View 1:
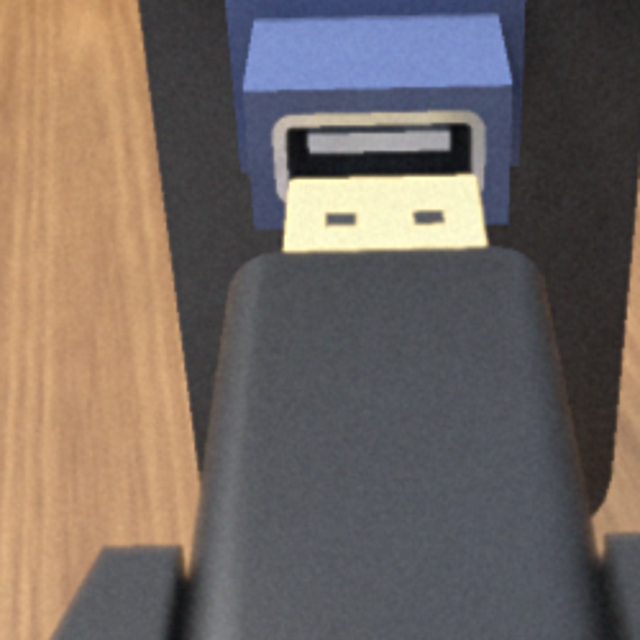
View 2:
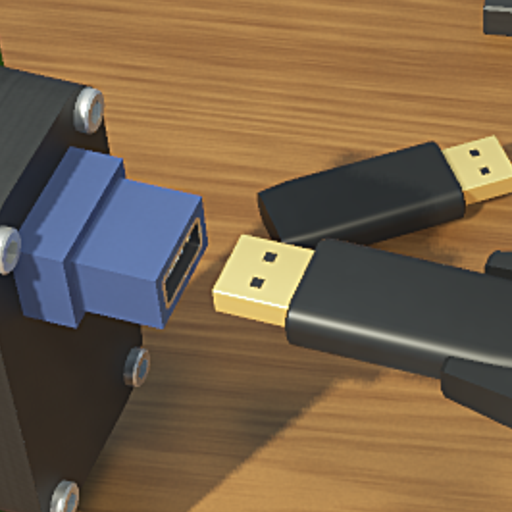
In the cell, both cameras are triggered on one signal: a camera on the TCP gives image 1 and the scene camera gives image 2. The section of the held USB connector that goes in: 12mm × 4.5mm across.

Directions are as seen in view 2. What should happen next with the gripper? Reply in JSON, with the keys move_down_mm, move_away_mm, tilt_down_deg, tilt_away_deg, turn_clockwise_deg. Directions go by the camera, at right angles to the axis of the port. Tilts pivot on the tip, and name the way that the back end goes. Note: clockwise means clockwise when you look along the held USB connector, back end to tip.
{"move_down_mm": 0.2, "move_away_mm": -0.1, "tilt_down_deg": 0, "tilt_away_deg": 0, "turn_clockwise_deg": 0}
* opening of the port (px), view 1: (379, 159)
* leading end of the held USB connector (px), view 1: (384, 207)
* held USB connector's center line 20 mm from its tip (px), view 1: (389, 384)
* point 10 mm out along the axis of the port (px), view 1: (381, 230)
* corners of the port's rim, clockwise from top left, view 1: (284, 126), (472, 122), (471, 191), (289, 195)
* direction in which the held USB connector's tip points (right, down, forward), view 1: [-0.03, -0.60, 0.80]
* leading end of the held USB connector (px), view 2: (228, 271)
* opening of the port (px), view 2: (182, 262)
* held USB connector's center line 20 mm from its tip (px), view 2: (357, 301)
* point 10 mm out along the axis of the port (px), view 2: (246, 277)
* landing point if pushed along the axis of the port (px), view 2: (183, 261)
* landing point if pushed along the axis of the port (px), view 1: (383, 159)
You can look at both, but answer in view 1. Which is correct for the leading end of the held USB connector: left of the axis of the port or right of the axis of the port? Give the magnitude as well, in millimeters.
0 mm
